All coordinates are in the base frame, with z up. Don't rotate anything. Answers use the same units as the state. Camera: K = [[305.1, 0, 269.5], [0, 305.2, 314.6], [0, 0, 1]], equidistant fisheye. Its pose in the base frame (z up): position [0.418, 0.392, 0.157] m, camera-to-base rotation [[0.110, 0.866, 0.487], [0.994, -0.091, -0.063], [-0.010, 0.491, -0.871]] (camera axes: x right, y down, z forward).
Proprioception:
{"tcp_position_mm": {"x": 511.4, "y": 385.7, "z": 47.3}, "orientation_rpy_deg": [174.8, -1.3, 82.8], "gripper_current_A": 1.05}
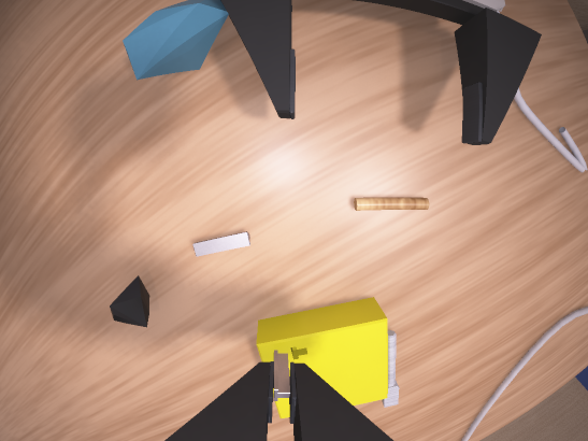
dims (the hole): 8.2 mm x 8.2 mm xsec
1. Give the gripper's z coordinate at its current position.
47.3 mm

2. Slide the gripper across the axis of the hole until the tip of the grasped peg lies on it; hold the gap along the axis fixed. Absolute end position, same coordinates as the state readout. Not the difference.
{"x": 514.6, "y": 395.6, "z": 47.3}
